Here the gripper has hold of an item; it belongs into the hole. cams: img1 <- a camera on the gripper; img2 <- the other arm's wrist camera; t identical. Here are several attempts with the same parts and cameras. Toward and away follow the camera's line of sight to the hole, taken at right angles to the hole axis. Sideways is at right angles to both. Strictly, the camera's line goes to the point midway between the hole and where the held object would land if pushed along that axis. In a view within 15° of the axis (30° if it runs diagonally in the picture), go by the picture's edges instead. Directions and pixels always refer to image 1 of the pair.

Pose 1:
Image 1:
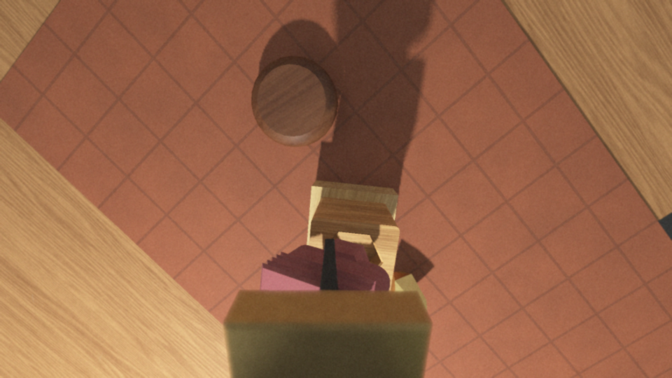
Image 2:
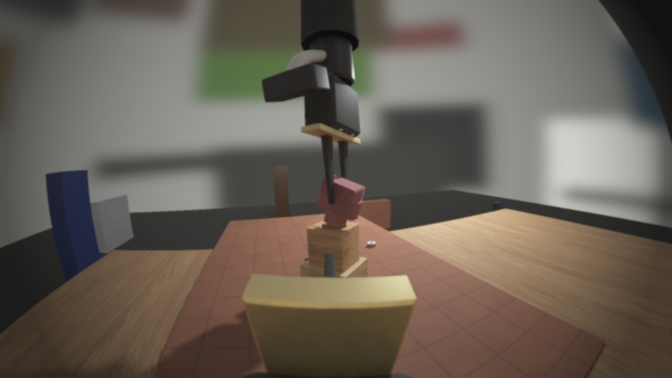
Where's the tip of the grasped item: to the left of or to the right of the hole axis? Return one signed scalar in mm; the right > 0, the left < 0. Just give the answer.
-2.2

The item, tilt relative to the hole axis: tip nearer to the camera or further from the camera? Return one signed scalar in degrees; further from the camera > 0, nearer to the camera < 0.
6

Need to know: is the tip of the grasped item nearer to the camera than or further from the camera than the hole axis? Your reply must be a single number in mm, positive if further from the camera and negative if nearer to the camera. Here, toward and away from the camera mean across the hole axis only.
-0.2

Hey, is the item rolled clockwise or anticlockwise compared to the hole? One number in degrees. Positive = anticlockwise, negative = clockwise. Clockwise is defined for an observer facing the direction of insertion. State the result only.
-1
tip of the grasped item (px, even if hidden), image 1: (347,263)
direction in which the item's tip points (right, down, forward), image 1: [0.36, -0.10, 0.93]
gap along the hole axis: 5.6 mm

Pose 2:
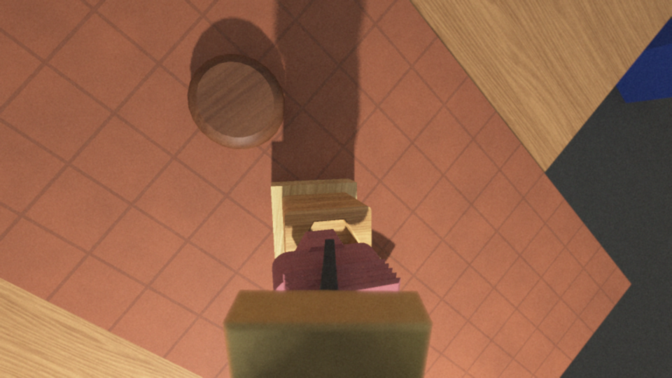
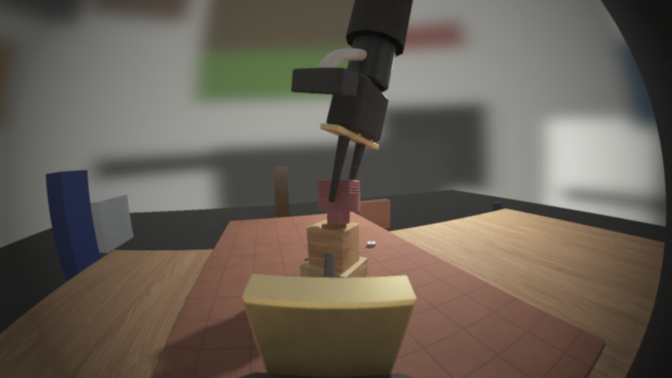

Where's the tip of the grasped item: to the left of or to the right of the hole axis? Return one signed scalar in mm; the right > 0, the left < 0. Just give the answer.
-6.7

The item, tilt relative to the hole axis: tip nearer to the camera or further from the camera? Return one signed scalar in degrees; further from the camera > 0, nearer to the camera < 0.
-8

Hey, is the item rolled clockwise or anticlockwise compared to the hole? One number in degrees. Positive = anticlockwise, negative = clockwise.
0
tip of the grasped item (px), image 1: (319,250)
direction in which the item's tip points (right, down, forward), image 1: [-0.27, -0.28, 0.92]
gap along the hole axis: 4.2 mm

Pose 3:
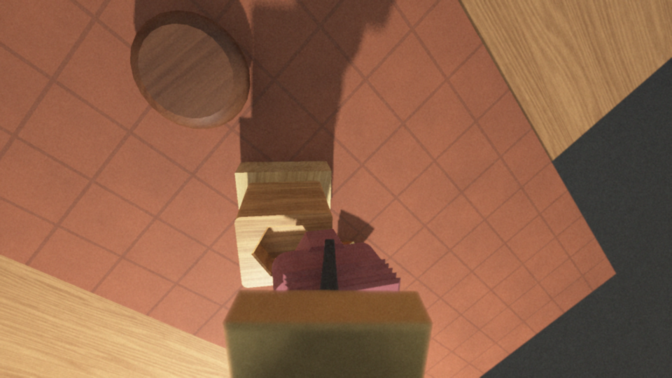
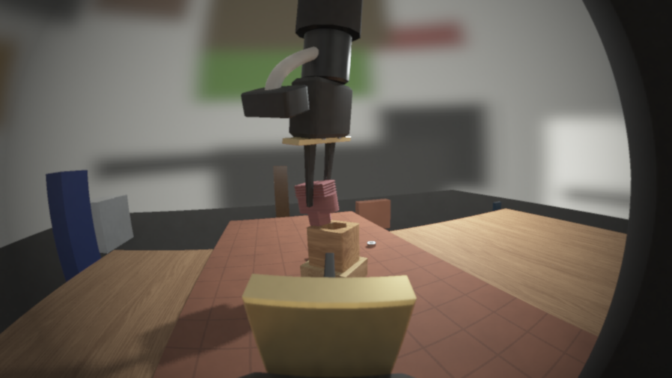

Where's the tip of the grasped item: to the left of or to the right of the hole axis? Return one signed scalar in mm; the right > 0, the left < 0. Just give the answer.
17.9

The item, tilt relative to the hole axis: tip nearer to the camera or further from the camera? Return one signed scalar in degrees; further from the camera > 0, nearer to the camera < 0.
5

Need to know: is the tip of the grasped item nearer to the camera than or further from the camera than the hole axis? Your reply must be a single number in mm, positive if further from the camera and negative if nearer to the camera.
1.2

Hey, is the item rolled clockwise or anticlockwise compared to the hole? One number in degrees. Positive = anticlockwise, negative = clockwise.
0
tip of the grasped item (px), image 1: (319,250)
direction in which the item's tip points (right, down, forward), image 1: [-0.27, -0.28, 0.92]
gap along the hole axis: 1.9 mm

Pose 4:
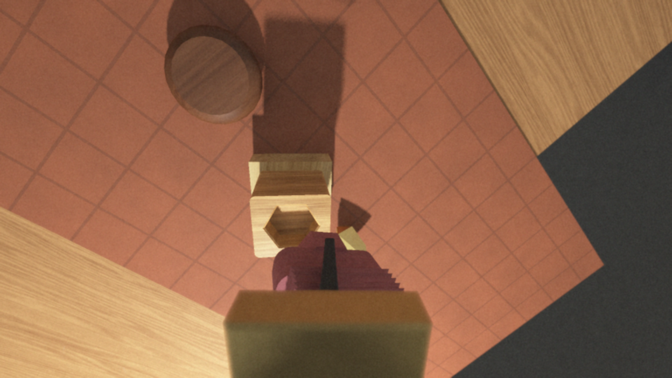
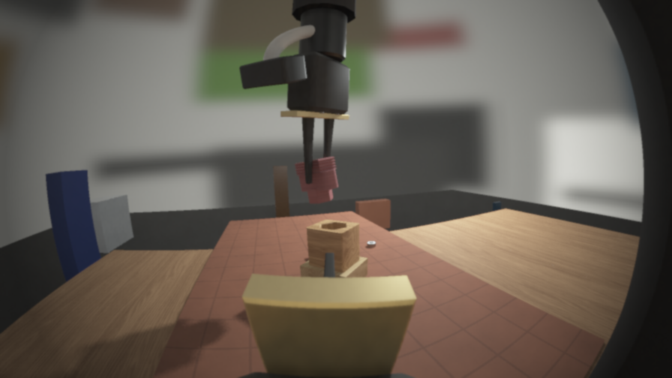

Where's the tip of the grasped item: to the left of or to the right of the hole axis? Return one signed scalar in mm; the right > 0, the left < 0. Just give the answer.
15.1

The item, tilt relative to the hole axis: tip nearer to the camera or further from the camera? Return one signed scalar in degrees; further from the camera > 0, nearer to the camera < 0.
5

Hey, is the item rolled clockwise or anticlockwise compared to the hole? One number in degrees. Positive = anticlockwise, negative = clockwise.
-11
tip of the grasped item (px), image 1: (319,252)
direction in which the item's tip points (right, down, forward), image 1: [-0.27, -0.28, 0.92]
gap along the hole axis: 29.9 mm

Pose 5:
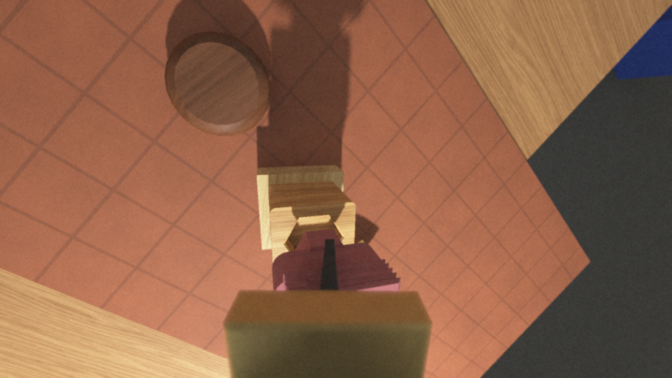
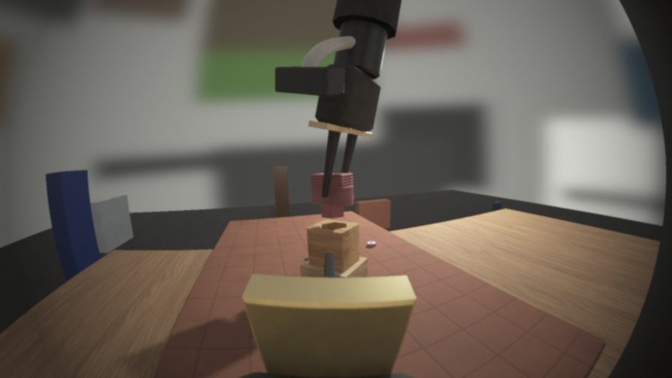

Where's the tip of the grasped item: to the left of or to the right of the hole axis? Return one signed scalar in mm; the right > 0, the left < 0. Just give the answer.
0.0

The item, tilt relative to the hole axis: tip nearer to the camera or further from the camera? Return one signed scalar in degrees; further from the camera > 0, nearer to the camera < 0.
0

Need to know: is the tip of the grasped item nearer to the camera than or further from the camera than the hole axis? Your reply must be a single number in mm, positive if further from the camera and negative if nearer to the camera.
0.0

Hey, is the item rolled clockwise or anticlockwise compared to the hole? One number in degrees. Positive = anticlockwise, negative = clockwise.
0
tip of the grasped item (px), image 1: (319,250)
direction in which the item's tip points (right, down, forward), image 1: [-0.27, -0.28, 0.92]
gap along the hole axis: 12.3 mm
